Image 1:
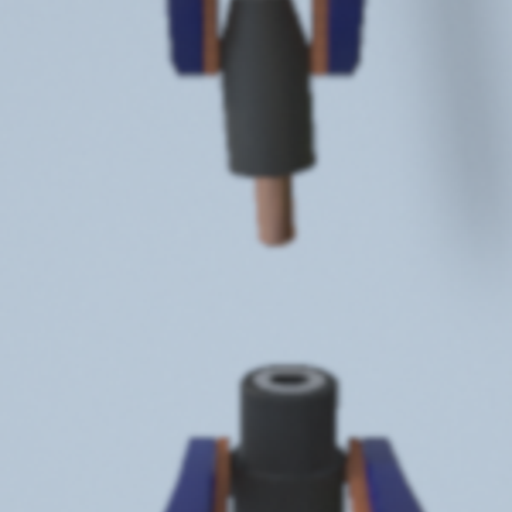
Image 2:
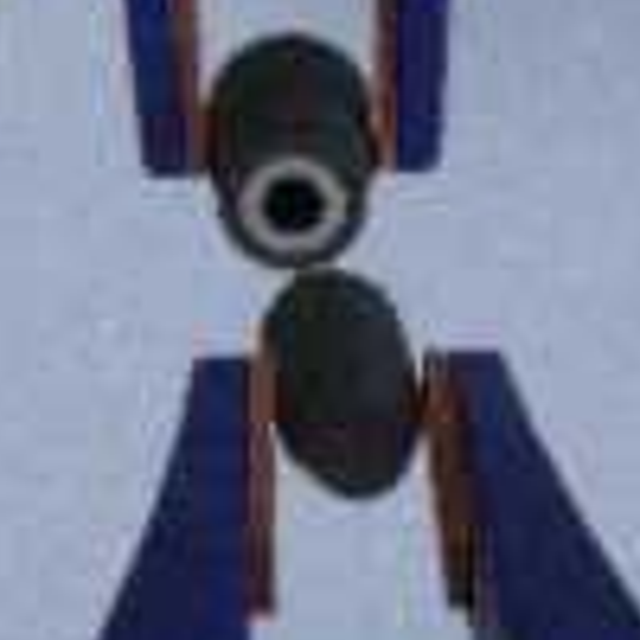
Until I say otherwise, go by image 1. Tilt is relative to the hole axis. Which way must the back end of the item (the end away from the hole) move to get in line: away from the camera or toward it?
Away from the camera
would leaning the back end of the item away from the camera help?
yes
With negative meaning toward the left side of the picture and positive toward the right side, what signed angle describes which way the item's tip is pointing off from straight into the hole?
+4°
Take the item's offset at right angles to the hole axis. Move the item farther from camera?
Yes
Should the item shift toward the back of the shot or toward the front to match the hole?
Toward the back
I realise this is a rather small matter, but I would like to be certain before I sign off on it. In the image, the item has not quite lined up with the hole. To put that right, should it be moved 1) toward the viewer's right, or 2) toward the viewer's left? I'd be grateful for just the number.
1
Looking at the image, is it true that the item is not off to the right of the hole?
Yes
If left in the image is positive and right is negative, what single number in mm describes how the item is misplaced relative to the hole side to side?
+1.8 mm
